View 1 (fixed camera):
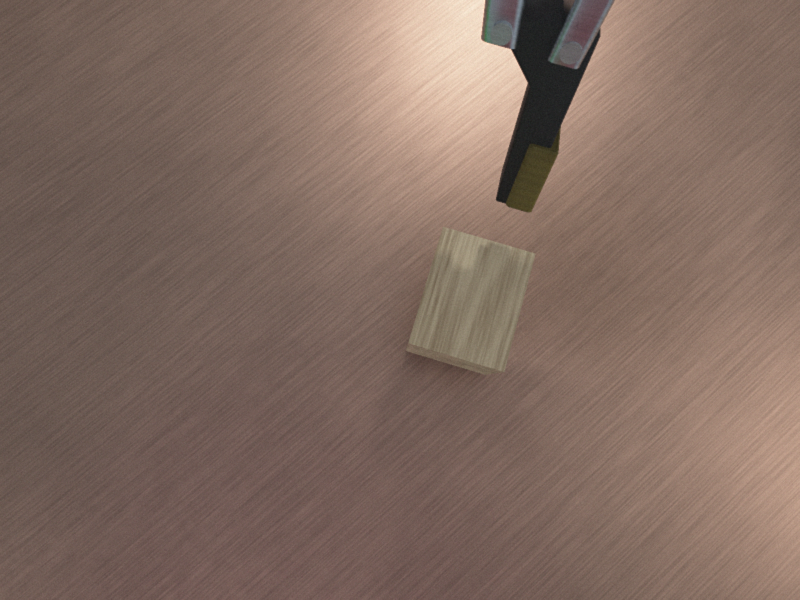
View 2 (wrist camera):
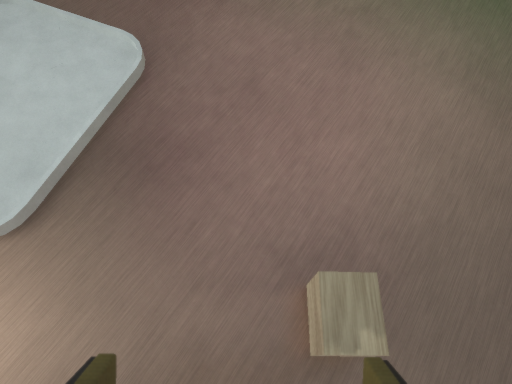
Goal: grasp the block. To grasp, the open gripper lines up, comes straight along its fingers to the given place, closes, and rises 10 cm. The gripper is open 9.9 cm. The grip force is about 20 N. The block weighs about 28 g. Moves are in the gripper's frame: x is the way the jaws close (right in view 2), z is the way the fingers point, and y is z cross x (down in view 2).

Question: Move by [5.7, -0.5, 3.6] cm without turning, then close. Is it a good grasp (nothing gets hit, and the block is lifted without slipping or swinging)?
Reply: Yes.

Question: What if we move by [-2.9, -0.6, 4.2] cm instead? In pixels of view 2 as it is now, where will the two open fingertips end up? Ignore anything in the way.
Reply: [91, 315] and [281, 318]

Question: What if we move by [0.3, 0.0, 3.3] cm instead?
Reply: [147, 334] and [344, 337]

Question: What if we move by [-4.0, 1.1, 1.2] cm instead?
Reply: [32, 381] and [261, 383]

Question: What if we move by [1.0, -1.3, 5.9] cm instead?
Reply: [174, 291] and [344, 294]

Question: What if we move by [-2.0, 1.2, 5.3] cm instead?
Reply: [117, 338] and [294, 340]

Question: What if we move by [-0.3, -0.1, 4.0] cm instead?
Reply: [140, 326] and [331, 329]
